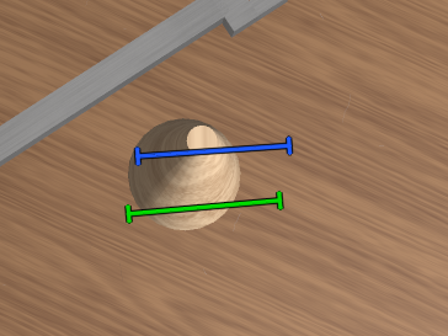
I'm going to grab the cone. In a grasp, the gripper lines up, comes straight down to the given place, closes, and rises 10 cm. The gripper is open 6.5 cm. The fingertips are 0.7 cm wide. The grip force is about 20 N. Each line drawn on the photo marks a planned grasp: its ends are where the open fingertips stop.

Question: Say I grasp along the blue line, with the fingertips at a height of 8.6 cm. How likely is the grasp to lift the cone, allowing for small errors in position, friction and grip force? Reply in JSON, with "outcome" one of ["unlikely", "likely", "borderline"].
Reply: {"outcome": "likely"}
